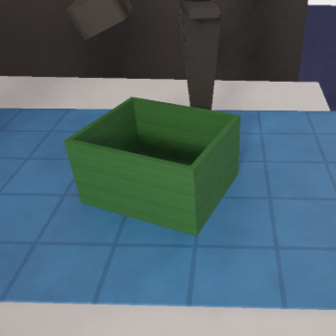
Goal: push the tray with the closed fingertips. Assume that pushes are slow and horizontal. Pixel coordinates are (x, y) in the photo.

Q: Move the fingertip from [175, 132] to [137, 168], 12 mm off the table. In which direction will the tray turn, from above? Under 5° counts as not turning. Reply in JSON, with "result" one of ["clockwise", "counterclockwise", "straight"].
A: {"result": "counterclockwise"}
